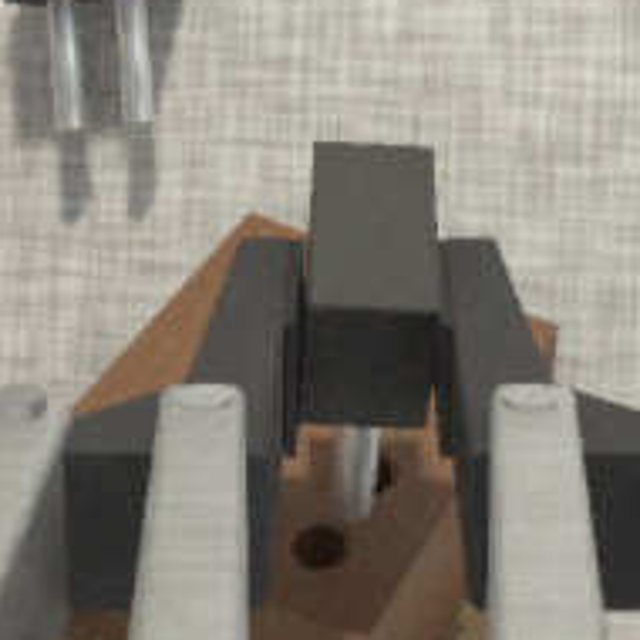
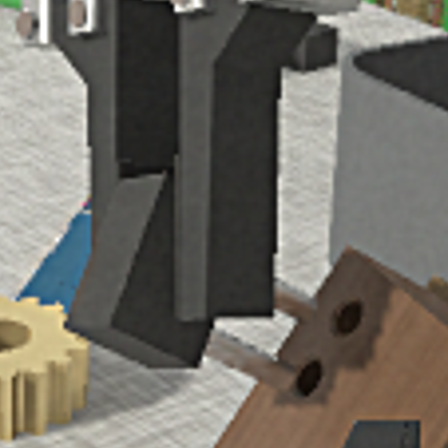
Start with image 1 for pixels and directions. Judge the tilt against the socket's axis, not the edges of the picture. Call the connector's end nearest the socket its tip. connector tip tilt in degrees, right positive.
-2.8
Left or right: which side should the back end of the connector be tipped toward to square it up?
Left
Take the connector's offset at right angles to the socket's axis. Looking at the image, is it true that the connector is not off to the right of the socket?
No
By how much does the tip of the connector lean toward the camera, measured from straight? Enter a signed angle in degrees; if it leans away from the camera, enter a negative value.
-1.6°
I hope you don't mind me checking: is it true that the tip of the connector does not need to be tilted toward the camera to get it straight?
No
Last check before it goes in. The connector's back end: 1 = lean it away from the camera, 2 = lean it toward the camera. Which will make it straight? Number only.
1
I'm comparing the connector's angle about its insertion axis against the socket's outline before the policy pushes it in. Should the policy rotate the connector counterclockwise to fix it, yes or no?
No.
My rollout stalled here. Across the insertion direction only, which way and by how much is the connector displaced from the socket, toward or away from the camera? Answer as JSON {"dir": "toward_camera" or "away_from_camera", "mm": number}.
{"dir": "away_from_camera", "mm": 1.6}
